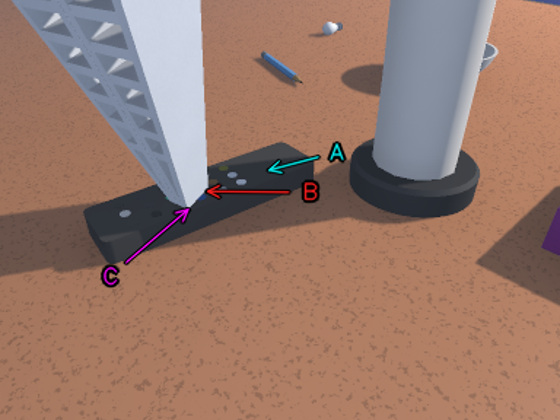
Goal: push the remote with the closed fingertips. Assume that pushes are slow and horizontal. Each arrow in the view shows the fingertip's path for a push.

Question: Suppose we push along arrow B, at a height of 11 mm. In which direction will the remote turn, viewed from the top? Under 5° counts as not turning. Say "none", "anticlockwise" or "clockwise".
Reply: anticlockwise
